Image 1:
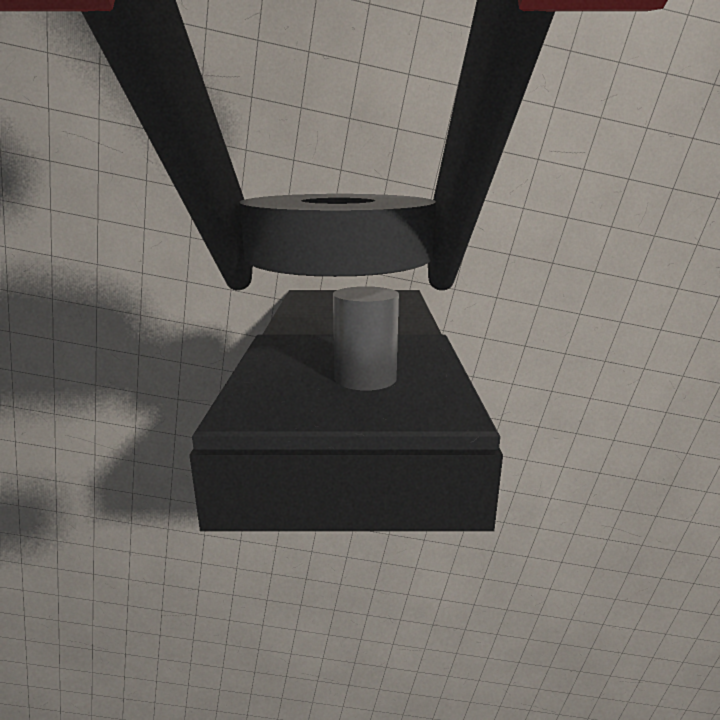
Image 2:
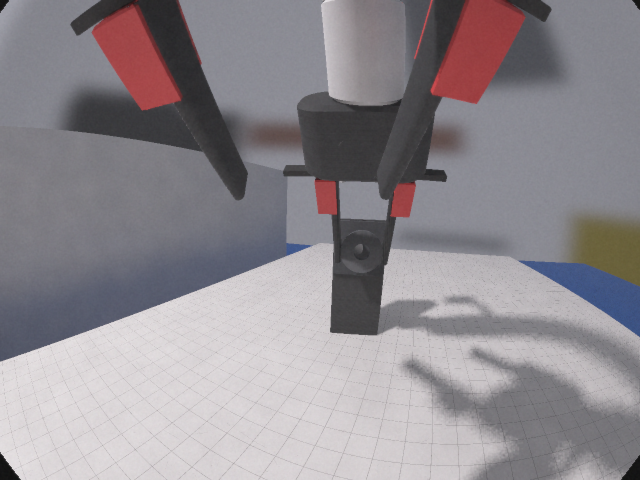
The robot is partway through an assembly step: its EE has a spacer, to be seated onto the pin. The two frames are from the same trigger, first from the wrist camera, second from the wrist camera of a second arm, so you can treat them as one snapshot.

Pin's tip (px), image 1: x=365, y=293
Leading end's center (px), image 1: x=339, y=256
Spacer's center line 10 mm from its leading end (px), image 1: x=338, y=213
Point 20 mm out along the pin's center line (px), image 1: x=366, y=209
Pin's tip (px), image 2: x=355, y=248
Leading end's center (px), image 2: x=361, y=250
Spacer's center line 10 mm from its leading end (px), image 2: x=361, y=251
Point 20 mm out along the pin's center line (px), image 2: x=355, y=251
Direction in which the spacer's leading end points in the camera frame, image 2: [0.16, -0.08, 0.98]
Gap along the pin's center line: 9 mm
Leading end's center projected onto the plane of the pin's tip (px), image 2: x=361, y=248
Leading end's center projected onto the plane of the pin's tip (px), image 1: x=339, y=293
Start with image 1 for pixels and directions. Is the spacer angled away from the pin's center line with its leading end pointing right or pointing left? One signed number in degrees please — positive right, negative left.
0
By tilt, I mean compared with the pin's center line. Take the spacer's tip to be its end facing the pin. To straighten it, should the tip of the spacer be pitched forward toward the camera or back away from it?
The tip should be pitched forward toward the camera.
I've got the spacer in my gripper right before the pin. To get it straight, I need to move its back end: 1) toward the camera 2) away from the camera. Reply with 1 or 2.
2
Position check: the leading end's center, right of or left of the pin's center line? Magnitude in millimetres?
Left, 7 mm
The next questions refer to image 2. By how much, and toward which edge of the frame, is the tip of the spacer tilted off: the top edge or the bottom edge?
2° toward the bottom edge
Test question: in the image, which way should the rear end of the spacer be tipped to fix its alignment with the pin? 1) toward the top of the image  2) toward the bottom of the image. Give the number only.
2
